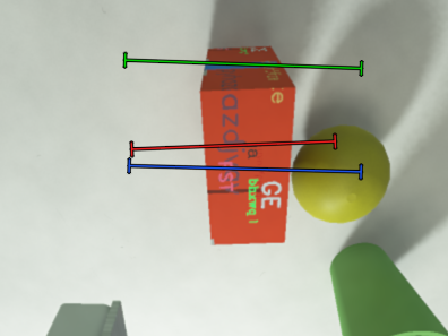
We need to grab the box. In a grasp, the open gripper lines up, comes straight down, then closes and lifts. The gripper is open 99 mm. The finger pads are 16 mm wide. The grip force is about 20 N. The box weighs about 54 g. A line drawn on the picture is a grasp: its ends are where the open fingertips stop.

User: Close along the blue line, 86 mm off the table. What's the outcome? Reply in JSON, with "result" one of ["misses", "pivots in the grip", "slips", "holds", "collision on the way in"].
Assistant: {"result": "holds"}
